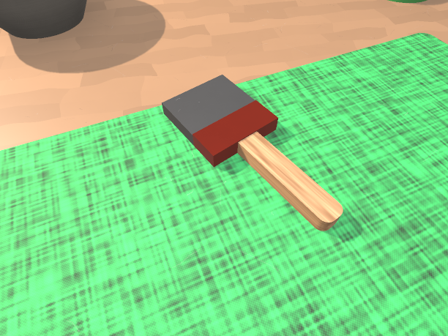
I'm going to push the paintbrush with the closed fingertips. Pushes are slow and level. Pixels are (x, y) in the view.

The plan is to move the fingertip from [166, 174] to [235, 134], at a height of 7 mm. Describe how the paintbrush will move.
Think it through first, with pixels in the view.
In the view, it goes mostly right.
The center of mass is at [237, 133].
The push's line passes through the center of mass.
Pushing right, through the center of mass, slides it with almost no turn.
Answer: It slides along with almost no turn.
